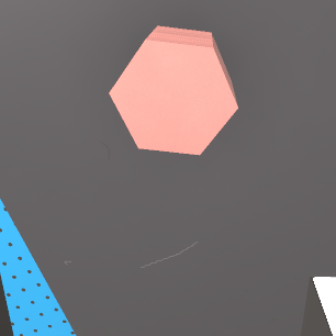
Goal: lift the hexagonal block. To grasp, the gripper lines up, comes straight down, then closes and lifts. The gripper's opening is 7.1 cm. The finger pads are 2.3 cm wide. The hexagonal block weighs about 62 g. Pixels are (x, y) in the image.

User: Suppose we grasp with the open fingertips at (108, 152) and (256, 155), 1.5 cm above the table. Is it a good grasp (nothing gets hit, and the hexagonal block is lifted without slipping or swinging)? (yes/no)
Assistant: no
